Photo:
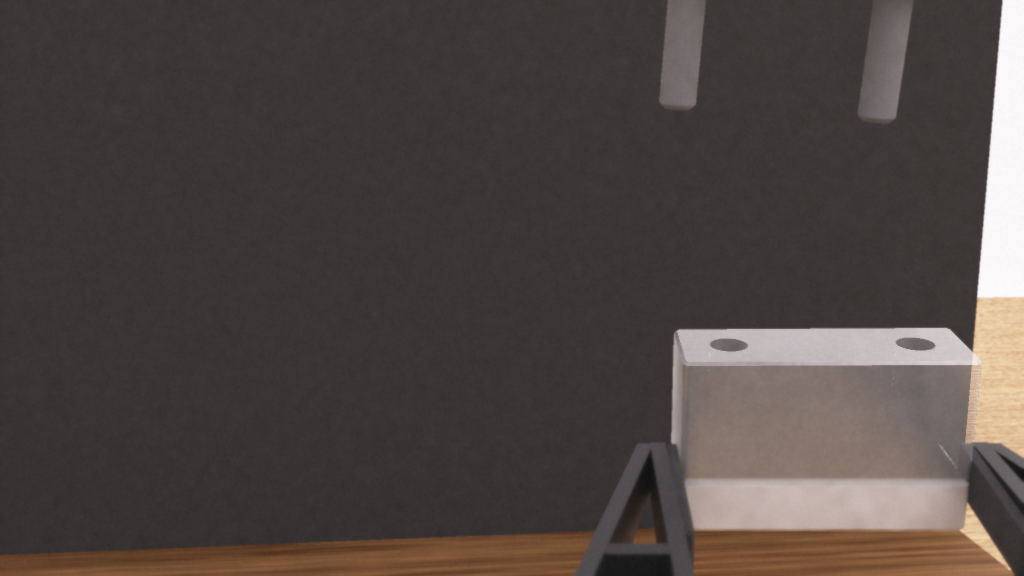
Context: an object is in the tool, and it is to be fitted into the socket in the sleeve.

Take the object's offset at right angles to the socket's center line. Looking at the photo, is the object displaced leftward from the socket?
Yes
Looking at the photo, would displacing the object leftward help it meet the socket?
No
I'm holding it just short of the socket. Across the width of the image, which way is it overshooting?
To the left.
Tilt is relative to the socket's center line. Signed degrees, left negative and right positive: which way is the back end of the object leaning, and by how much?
+4°
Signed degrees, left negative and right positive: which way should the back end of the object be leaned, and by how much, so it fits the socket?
-4°
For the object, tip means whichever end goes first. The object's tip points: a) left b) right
a
